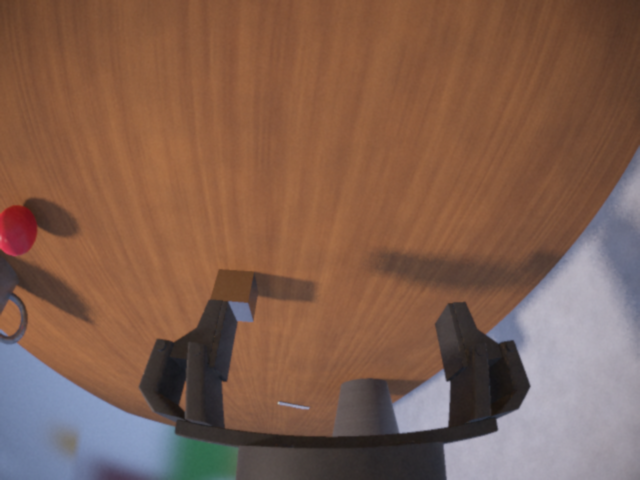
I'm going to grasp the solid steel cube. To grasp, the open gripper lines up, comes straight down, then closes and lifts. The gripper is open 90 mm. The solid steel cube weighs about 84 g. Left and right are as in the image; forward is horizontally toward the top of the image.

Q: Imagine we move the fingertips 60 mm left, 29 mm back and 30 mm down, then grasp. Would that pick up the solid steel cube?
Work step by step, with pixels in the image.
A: Open fingertips: (163, 286) and (307, 294)
Their height above the table: 13 mm
Way in: clear.
The fingers overlap it by 9 mm from their tips.
Width at the pads: 21 mm
Once gripped, the pads press on it head-on.
Weight: about 84 g
Center of mass: (235, 295), 7 mm horizontally from the middle of where it's gripped
The pads can hold that.
Answer: Yes.
